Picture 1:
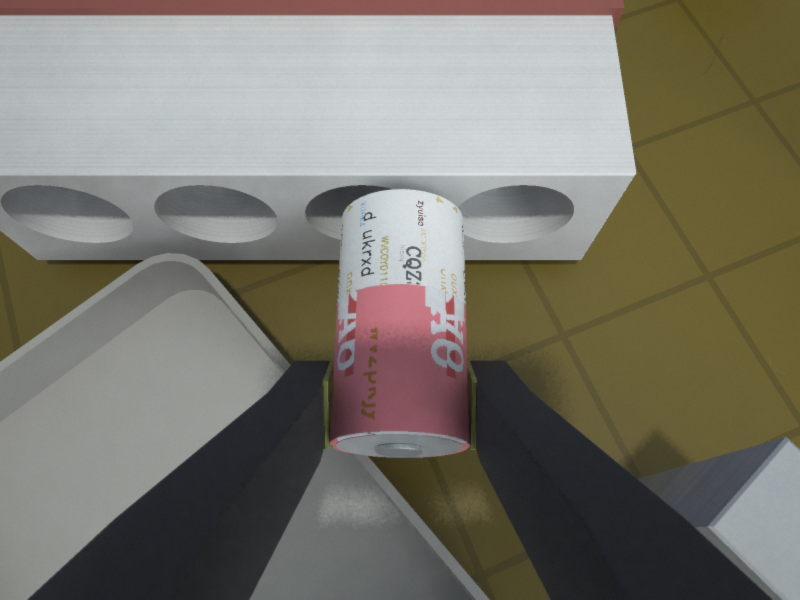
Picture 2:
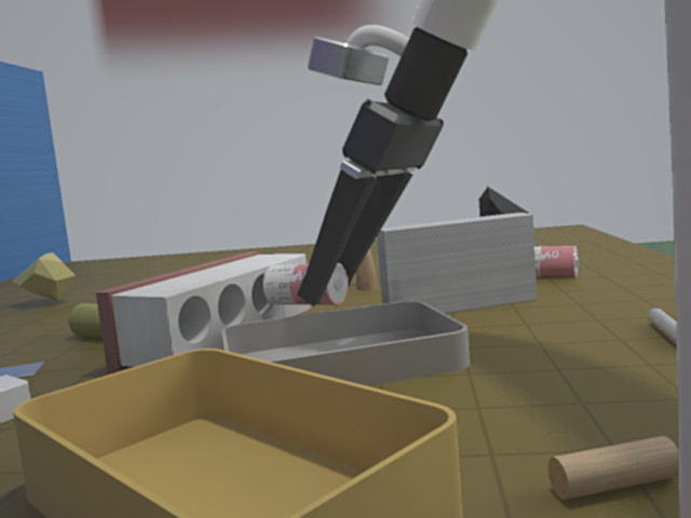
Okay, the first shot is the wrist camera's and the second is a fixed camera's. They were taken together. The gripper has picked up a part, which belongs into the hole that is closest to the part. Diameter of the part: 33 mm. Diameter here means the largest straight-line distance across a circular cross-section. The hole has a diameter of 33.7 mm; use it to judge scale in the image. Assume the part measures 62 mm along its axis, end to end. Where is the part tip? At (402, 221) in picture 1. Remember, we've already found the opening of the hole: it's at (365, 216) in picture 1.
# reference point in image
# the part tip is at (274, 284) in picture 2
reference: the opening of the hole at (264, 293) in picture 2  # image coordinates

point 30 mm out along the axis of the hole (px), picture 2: (294, 294)
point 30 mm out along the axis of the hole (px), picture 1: (362, 316)
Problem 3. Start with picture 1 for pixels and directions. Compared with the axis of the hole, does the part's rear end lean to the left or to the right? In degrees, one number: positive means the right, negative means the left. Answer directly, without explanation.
-1
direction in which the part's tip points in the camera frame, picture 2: [-0.87, 0.04, 0.48]
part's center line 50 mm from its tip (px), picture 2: (325, 283)
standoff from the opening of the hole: 4.4 mm
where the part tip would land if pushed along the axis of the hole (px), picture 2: (270, 284)
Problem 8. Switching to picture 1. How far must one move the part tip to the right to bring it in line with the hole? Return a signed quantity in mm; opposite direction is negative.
-10.4
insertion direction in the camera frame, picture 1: [0.00, -0.93, 0.36]
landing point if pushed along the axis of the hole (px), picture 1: (402, 207)
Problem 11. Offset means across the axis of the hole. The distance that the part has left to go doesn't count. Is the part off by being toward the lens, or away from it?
Toward the lens, 5.6 mm.
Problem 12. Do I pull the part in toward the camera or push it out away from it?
Push it out away from the camera, 5.6 mm.
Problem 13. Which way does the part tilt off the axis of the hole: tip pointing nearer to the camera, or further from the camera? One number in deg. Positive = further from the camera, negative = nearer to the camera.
2
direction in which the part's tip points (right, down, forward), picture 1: [0.01, -0.92, 0.39]
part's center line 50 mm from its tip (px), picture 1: (400, 401)
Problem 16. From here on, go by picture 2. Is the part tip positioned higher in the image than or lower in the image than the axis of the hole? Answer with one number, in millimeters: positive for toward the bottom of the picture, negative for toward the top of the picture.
-7.5
